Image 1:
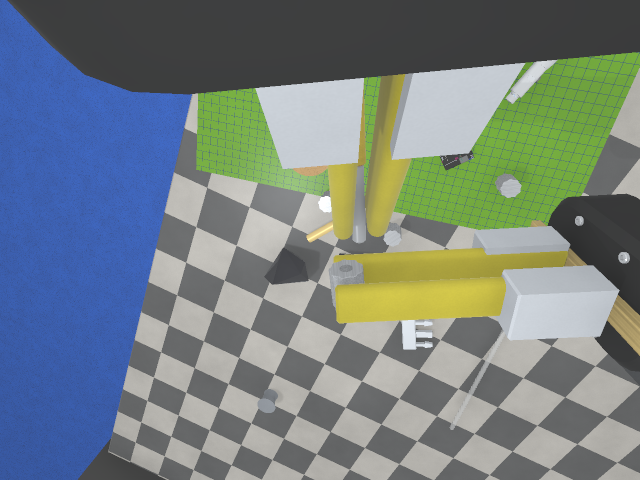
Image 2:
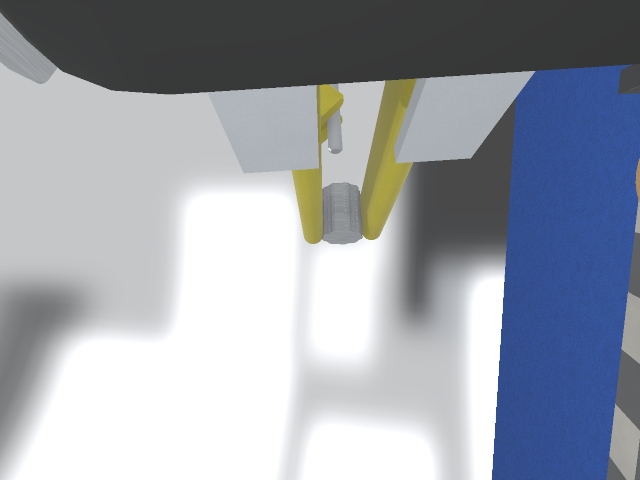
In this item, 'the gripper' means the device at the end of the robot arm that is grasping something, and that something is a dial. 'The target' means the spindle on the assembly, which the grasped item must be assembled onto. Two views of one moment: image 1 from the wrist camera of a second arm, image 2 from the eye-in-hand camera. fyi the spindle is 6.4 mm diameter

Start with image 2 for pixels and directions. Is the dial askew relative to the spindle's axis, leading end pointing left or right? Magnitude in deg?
1.3° right

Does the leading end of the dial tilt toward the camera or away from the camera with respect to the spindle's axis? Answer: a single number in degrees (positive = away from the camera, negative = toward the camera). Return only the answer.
+1.8

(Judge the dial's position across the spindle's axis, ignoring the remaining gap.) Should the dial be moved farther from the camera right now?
No
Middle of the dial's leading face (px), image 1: (346, 268)
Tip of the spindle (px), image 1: (359, 240)
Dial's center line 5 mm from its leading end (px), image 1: (346, 276)
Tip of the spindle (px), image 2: (335, 151)
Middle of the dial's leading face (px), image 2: (340, 191)
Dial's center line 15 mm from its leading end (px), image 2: (341, 222)
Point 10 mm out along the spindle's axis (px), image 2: (336, 171)
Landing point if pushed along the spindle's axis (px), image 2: (338, 159)
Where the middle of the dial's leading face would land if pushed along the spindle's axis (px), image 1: (344, 240)
